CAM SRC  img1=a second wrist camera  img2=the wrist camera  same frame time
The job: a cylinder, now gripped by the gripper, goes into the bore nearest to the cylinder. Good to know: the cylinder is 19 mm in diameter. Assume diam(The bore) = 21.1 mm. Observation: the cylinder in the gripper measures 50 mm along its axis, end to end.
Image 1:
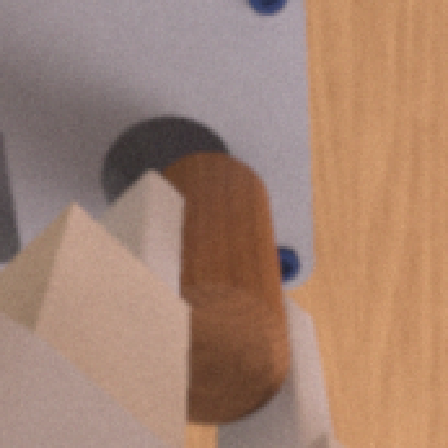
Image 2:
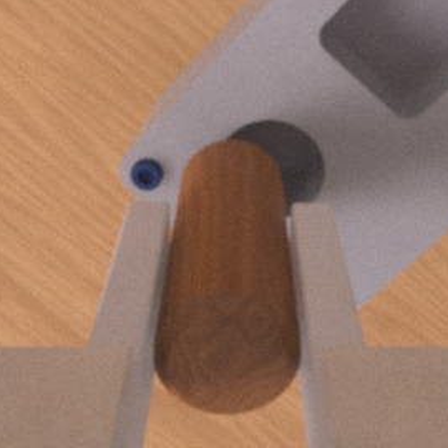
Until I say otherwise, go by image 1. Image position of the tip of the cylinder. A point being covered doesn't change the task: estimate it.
(209, 205)
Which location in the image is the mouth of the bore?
(168, 178)
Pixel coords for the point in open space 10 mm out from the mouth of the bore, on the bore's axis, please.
(170, 206)
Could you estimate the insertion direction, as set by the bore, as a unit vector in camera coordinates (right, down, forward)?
[-0.03, -0.43, 0.90]
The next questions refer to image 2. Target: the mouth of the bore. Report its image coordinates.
(270, 170)
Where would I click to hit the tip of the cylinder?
(231, 181)
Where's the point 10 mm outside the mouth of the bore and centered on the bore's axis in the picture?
(267, 195)
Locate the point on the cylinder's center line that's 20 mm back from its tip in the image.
(230, 238)
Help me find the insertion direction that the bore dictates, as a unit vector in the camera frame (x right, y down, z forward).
[0.05, -0.28, 0.96]
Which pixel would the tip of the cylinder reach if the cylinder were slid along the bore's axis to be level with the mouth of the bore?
(232, 176)
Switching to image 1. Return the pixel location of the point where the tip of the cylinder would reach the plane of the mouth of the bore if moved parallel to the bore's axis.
(208, 199)
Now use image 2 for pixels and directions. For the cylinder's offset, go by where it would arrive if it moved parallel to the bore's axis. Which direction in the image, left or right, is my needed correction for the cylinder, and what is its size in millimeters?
Right, 6.9 mm
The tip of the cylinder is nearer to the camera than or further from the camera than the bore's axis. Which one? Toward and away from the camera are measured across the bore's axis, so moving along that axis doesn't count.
Further
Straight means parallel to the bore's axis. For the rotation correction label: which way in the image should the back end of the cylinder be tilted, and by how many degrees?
Left, 6°
